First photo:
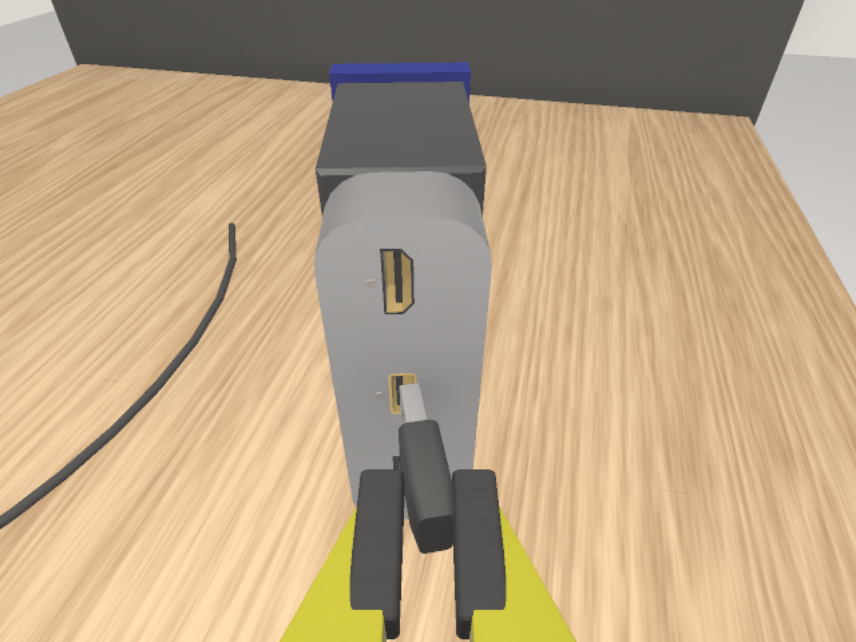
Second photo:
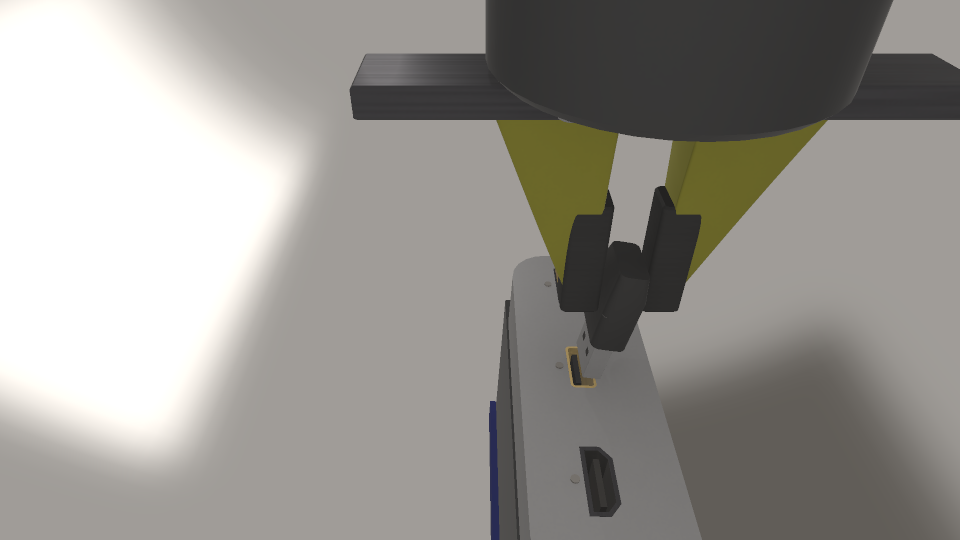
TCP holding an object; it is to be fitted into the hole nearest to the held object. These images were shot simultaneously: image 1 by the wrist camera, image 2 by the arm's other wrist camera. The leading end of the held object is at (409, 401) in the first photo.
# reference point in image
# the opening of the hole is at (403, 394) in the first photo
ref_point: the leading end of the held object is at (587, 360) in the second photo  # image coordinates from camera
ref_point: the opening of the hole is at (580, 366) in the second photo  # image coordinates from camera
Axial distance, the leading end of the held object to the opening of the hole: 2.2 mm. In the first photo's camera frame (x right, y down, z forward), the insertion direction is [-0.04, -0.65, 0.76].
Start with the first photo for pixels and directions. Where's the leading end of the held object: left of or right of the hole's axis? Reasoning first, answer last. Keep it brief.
Tip at (409, 401), hole at (403, 394)
Gap along the axis ≈ 2.2 mm
Pushed straight in, it lands at (409, 393)
Its miss has a component of 6.5 px right
Scale that way ≈ 4.34 px/mm
Offset = 6.5 / 4.34 = 1.5 mm
So: right
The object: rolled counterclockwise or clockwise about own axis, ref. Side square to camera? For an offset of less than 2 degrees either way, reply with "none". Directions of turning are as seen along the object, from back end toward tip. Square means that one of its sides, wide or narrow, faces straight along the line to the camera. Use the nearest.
clockwise
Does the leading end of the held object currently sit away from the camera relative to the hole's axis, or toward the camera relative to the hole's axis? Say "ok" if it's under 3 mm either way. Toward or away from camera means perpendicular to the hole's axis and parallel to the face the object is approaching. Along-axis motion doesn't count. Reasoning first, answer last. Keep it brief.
The first photo: tip at (409, 401), hole at (403, 394)
The second photo: tip at (587, 360), hole at (580, 366)
Let g be the gap along the axis, d the offset away from the first photo's camera, and s the offset to the right in the first photo
s ≈ 1.5 mm
In the first photo it looks 1.6 mm out along the axis: 0.75 g + 0.66 d - 0.01 s = 1.6
In the second photo it looks 1.8 mm out along the axis: 0.69 g - 0.69 d + 0.19 s = 1.8
Solving: g = 2.2 mm, d = 0.0 mm
So: ok
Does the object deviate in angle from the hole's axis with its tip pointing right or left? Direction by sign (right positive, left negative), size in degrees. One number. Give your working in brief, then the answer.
Tip at (409, 401)
30 mm back along its center line: (434, 523)
If it were straight, that would be at (412, 524)
The difference has a component of 21.8 px right
At about 5.36 px/mm, that's 21.8 / 5.36 = 4.1 mm
Its back end leans asin(4.1 / 30) = 8° that way, so its tip points left
So: -8
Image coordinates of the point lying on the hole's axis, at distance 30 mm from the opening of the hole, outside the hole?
(404, 514)
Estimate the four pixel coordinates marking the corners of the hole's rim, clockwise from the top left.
(390, 375), (413, 375), (414, 411), (393, 412)
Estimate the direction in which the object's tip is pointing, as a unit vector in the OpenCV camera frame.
[-0.18, -0.65, 0.74]
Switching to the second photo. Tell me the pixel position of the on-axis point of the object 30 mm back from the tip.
(626, 268)
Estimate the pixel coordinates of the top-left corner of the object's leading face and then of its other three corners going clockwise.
(576, 342), (592, 344), (600, 380), (582, 377)
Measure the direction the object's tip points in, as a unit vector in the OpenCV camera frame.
[-0.18, 0.77, 0.62]
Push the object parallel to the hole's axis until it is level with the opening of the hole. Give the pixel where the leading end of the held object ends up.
(586, 366)
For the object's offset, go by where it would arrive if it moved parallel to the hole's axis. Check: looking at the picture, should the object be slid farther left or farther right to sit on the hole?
Farther left
